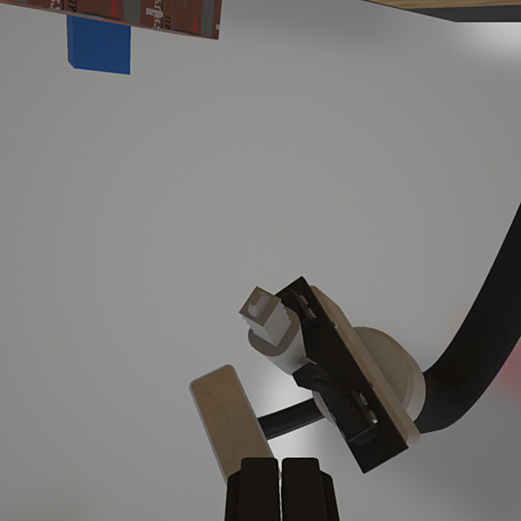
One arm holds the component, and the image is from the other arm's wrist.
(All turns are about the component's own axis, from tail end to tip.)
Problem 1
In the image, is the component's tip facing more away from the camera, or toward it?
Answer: Toward
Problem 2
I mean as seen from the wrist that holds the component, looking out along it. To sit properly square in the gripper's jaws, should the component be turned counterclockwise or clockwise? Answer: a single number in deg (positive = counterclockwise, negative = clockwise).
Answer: 30
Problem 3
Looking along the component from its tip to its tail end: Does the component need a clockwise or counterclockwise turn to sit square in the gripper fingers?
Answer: Clockwise
